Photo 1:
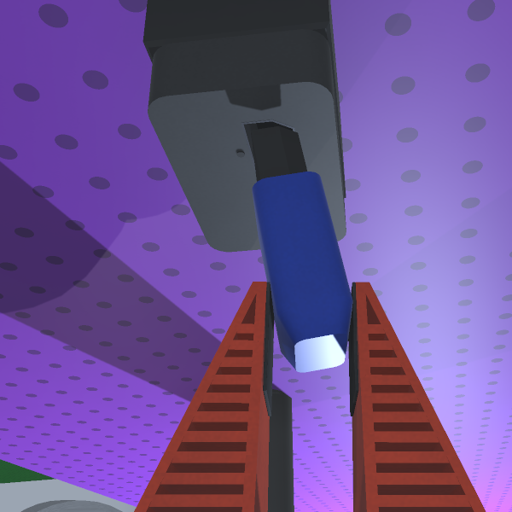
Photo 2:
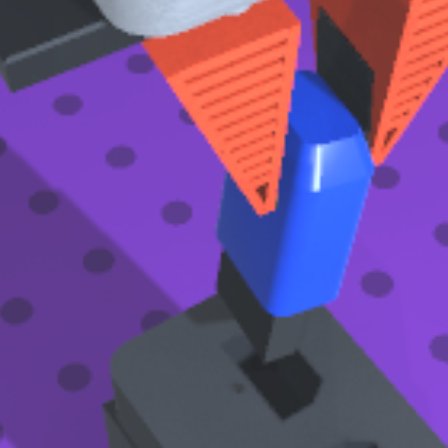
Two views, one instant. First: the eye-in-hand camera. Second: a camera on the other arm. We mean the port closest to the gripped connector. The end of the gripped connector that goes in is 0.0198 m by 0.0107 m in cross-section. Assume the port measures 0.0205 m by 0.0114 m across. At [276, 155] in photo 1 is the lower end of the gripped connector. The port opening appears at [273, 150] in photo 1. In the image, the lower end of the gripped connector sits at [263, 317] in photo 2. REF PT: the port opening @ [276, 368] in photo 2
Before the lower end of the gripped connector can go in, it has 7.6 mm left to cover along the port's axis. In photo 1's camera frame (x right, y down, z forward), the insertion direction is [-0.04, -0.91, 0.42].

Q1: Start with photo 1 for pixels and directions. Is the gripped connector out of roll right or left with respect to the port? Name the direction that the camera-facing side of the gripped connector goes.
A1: right
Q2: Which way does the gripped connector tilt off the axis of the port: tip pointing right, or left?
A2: left
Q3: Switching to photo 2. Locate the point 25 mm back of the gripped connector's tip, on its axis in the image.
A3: [284, 226]
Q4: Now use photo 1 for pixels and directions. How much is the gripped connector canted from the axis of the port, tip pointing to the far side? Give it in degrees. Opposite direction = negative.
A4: 1
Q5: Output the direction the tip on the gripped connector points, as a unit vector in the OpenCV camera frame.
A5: [-0.20, -0.88, 0.42]
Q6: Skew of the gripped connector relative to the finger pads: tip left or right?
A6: left
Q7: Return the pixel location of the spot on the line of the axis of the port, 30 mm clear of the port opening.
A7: [275, 251]
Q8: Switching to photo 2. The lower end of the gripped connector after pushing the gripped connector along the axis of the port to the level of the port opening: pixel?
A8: [263, 340]
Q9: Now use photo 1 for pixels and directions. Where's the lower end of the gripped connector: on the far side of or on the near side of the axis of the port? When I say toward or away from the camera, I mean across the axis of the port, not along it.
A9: near side
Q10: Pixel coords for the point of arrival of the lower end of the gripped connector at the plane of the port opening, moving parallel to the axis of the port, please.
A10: [275, 131]
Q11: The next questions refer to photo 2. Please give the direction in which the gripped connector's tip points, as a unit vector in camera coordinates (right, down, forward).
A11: [-0.12, 0.63, 0.77]
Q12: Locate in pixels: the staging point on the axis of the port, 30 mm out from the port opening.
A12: [279, 274]
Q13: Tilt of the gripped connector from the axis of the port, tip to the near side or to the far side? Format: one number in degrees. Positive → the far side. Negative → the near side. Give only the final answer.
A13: -5
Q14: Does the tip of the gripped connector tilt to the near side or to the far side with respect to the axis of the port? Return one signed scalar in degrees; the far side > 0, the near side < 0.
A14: -5
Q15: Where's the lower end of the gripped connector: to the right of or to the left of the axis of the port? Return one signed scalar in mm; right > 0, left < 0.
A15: -2.7
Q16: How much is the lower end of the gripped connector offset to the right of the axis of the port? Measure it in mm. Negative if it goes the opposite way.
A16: -2.7
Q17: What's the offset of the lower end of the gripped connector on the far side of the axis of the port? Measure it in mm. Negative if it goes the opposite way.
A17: 6.5
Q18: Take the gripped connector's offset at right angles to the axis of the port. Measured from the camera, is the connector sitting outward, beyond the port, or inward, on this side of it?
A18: Outward
